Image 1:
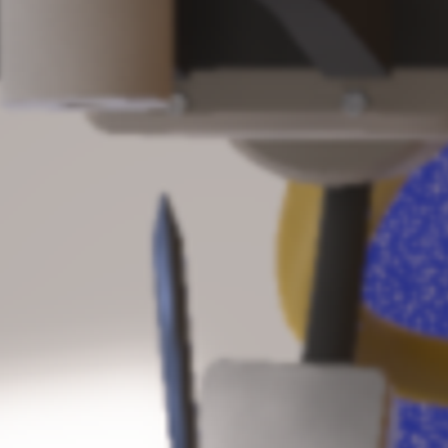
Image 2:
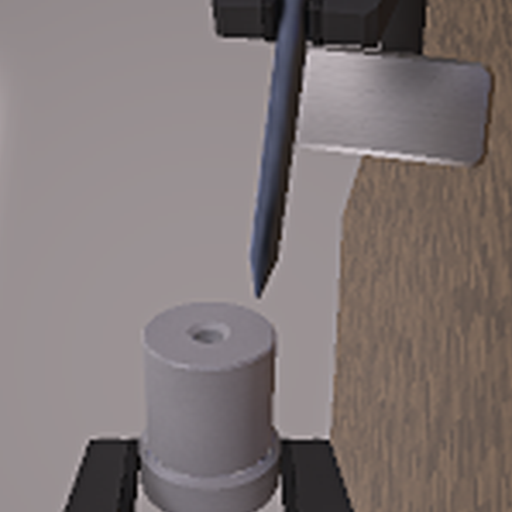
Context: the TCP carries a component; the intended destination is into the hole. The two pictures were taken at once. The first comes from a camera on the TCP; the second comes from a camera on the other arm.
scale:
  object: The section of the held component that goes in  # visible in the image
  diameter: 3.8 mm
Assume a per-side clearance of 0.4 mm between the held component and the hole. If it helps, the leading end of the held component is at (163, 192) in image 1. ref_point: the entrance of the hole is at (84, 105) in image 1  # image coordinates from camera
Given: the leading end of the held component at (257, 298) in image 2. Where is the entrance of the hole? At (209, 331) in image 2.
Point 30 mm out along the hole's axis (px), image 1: (87, 372)
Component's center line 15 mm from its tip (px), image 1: (173, 320)
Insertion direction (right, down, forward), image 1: [0.00, -0.98, -0.21]
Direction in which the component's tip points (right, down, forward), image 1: [-0.07, -0.99, -0.11]
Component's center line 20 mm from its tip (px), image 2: (278, 146)
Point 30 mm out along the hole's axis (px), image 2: (208, 128)
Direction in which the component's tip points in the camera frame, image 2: [-0.11, 0.88, 0.46]
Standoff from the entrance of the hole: 9.8 mm
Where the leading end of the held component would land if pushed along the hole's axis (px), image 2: (255, 362)
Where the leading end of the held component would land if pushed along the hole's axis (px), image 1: (163, 108)

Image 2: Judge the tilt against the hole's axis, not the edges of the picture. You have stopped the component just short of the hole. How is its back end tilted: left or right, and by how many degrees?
Right, 6°

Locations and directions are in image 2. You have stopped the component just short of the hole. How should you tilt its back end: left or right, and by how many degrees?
Left, 6°

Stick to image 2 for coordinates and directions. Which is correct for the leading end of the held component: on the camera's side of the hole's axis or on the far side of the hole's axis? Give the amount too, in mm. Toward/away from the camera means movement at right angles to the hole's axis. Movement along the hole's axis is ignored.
8.2 mm to the camera's side

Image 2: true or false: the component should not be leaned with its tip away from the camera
false

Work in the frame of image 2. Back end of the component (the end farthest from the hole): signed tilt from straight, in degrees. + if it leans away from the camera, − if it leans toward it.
5°

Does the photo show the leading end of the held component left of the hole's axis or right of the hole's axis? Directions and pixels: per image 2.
Right

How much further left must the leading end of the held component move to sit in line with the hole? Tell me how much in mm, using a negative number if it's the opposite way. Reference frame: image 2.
6.6
